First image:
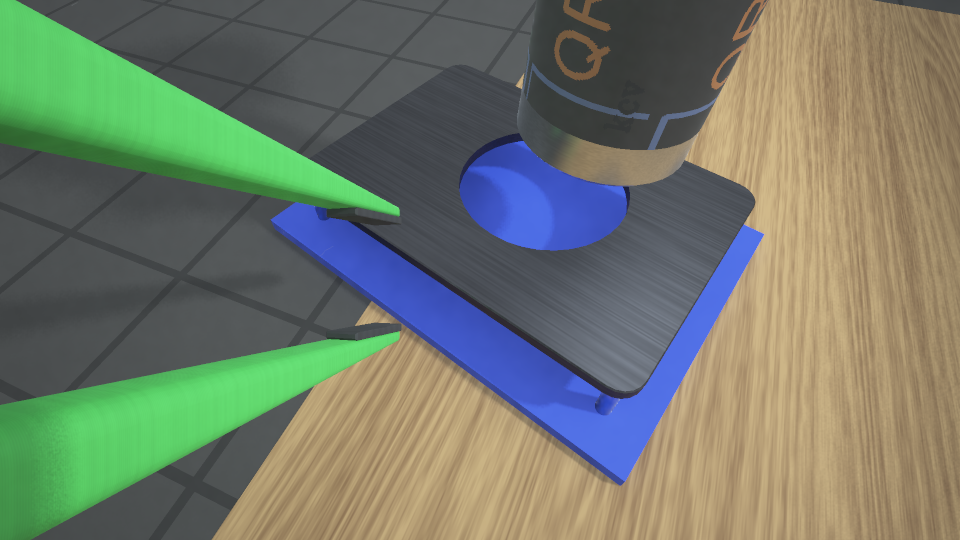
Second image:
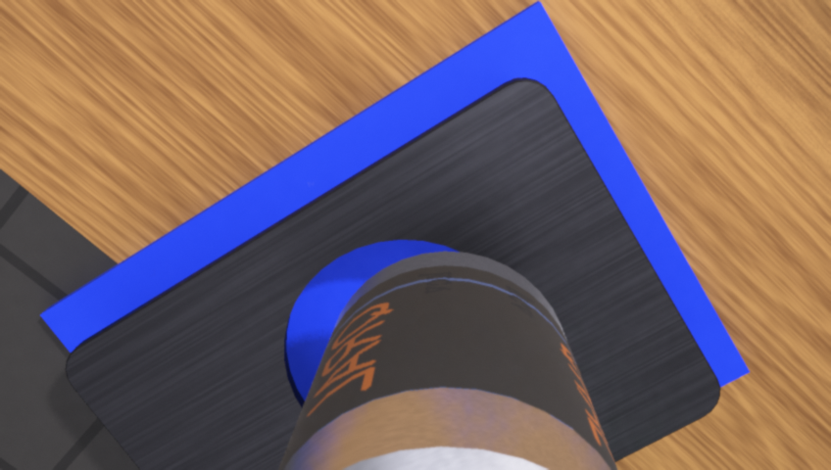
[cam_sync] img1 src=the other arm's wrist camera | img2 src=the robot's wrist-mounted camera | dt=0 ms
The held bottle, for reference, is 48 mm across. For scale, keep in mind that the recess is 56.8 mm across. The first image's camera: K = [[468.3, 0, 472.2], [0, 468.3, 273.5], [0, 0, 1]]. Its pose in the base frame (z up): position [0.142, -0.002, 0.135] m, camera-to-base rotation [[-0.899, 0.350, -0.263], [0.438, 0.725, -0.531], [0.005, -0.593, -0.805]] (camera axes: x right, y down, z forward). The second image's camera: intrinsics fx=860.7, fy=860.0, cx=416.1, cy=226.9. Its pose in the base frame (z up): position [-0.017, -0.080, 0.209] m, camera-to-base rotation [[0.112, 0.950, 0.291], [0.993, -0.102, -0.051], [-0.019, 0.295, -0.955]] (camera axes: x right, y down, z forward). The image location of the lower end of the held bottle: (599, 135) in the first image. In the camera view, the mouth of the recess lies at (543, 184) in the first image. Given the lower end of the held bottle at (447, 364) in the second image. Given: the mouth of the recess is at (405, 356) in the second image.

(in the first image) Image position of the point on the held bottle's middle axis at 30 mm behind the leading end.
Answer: (635, 27)
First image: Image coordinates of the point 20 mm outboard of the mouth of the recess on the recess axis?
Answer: (552, 134)
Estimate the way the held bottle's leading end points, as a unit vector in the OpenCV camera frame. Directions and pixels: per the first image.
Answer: [-0.07, 0.62, 0.78]
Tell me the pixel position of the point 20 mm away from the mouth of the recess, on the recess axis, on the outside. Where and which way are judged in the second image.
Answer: (402, 397)
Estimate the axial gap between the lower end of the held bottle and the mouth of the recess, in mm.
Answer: 23.9 mm
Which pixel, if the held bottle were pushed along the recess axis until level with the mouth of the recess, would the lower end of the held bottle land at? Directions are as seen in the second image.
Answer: (446, 317)
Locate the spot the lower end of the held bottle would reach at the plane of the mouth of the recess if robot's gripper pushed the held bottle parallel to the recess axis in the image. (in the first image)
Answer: (582, 196)
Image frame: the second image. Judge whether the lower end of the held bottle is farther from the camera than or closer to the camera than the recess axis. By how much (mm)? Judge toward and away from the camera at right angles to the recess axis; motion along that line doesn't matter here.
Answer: closer, 9.9 mm
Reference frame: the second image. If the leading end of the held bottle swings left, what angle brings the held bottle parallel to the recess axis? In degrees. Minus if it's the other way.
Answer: 1
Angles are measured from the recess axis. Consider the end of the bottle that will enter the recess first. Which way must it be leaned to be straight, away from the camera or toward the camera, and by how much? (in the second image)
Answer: Toward the camera, 5°
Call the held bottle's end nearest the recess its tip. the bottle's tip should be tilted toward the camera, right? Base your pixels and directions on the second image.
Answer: yes
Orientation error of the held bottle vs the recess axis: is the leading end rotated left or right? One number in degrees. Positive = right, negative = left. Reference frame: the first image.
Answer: -3
